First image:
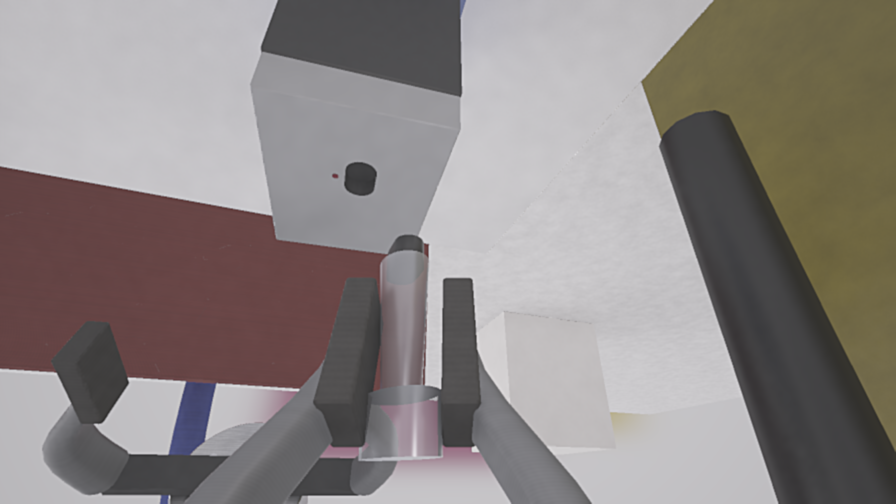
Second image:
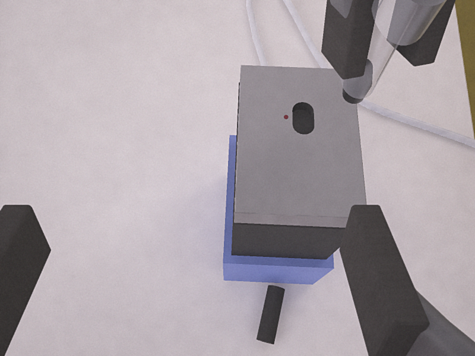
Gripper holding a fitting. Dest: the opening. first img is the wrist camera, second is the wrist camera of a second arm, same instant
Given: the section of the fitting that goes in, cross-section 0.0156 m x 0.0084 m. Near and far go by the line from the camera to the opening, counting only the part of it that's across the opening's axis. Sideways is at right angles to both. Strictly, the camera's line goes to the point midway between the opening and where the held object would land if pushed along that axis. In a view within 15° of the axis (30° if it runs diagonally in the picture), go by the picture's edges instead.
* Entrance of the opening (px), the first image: (360, 179)
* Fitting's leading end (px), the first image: (405, 246)
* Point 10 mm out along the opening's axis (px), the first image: (356, 205)
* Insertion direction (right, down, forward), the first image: [0.00, -0.87, 0.49]
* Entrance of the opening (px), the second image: (303, 117)
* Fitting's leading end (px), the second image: (353, 87)
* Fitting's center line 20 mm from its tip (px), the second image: (372, 53)
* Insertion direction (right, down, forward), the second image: [0.00, 0.40, 0.92]
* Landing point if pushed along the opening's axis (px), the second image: (338, 118)
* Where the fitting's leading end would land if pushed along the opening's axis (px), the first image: (409, 187)
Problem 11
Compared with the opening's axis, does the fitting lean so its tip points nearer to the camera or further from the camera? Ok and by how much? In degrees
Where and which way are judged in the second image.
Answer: 1° further
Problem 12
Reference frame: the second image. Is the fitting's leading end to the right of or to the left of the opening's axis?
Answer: Right
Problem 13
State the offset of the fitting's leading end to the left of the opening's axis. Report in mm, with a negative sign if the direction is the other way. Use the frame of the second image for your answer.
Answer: -14.3
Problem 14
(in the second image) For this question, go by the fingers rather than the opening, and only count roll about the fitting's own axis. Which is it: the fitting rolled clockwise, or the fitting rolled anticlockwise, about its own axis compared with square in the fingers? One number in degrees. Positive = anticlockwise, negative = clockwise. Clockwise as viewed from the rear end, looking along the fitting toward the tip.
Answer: -23
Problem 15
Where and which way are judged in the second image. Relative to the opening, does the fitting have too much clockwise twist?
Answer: Yes.
